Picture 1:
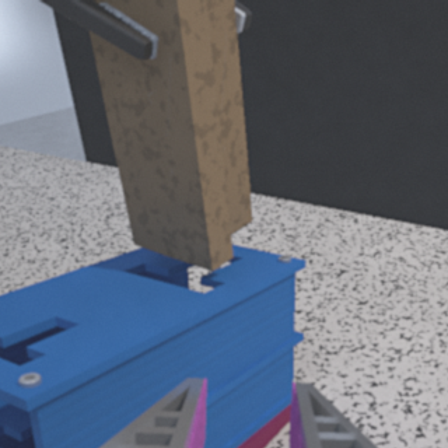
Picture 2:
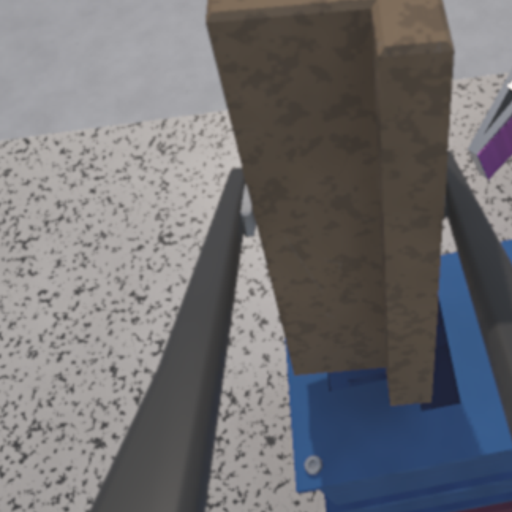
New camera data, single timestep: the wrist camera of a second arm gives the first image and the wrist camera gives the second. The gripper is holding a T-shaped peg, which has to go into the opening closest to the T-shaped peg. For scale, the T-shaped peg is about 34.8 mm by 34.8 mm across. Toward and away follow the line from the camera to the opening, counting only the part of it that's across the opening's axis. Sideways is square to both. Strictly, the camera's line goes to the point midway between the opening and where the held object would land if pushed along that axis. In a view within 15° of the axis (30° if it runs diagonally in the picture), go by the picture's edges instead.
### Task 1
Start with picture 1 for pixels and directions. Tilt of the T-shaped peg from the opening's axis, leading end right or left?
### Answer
right
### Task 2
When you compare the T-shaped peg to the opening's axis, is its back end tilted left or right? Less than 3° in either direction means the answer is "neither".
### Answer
left
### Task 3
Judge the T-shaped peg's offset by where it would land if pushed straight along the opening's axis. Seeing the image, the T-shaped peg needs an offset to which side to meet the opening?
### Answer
The left
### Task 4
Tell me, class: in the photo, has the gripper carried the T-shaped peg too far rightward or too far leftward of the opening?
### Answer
It has carried it too far rightward.
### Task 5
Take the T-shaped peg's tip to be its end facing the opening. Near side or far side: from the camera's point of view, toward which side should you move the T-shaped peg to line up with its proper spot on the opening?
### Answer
Near side
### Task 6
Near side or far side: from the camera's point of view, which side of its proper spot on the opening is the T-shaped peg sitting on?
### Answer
Far side
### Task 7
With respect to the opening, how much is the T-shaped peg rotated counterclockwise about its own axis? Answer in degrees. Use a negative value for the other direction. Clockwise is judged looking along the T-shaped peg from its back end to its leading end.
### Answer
-2
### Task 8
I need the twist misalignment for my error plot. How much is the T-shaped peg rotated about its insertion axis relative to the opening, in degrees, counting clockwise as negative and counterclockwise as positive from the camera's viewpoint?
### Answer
-2°
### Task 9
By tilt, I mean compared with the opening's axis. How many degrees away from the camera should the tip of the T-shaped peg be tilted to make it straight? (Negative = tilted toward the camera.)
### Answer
-11°
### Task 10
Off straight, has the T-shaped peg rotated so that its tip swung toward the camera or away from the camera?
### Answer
Away from the camera
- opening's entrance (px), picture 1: (196, 267)
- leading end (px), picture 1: (206, 238)
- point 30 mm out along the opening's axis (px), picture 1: (192, 179)
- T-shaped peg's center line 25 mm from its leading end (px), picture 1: (197, 169)
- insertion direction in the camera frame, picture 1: [-0.03, 0.91, 0.42]
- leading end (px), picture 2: (358, 347)
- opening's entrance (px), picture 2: (386, 354)
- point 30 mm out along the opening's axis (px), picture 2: (362, 309)
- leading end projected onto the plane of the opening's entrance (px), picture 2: (365, 359)
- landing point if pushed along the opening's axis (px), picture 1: (207, 262)
